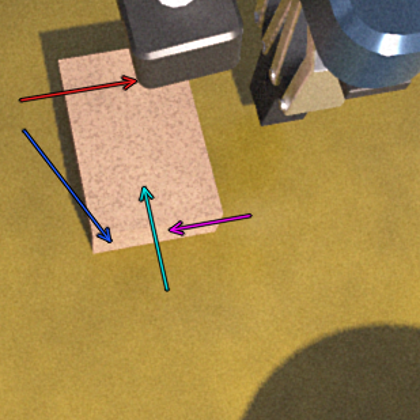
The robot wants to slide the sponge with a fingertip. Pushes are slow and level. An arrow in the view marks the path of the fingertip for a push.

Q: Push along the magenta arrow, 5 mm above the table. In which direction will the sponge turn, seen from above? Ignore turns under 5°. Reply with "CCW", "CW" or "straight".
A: CW
